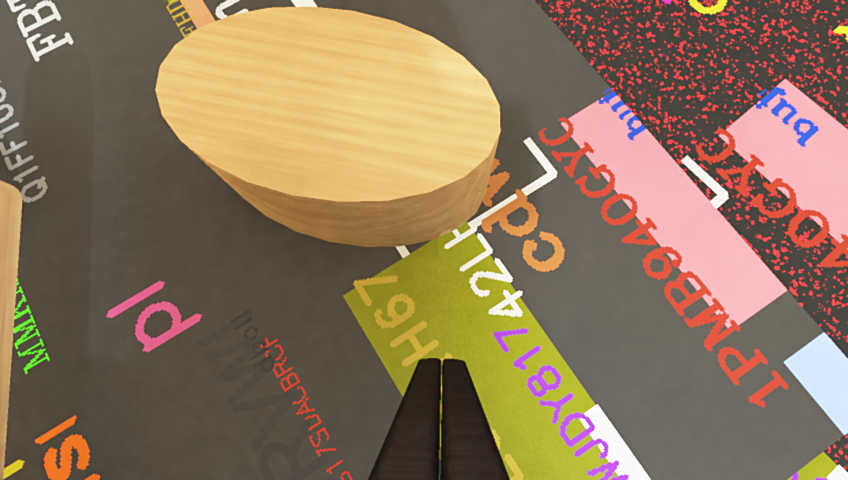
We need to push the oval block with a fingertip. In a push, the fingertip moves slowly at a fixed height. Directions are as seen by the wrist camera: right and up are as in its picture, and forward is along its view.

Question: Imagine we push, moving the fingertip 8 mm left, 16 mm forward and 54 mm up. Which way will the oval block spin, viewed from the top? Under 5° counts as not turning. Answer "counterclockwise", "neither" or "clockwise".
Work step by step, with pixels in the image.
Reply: The push goes from [441, 365] to [411, 163].
In the image, it goes mostly up.
The center of mass is at [340, 136]. Projected to the push's height, it's at [334, 122].
The push's line passes right of the center of mass.
Pushing up, right of the center of mass, turns it counterclockwise.
Answer: counterclockwise
